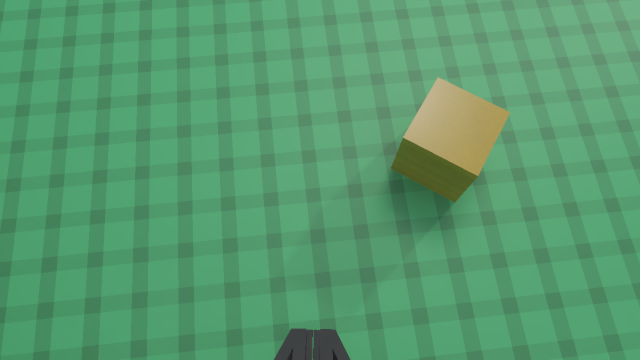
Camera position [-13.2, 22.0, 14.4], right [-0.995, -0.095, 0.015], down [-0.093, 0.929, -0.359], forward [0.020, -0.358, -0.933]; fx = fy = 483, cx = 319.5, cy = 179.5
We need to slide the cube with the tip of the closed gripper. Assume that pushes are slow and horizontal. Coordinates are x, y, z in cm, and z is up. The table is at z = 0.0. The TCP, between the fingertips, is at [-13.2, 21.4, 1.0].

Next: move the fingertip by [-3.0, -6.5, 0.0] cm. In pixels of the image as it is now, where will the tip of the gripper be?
[429, 130]

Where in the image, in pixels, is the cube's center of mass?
[446, 142]

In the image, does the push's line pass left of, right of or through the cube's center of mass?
Left of it

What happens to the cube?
It slides, and turns clockwise by about 25° (seen from above).
